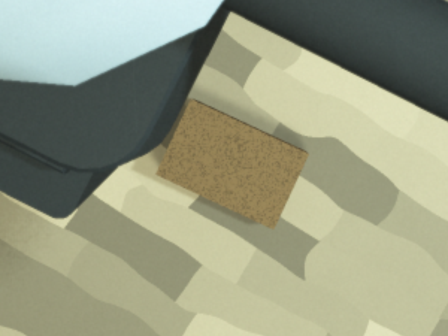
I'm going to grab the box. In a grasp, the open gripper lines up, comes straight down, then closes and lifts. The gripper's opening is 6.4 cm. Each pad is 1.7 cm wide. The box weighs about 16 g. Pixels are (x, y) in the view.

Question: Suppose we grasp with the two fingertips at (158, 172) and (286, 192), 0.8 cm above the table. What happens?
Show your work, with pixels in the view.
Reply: Way in: a finger hits the box at (291, 179).
Answer: A finger hits the box on the way in.
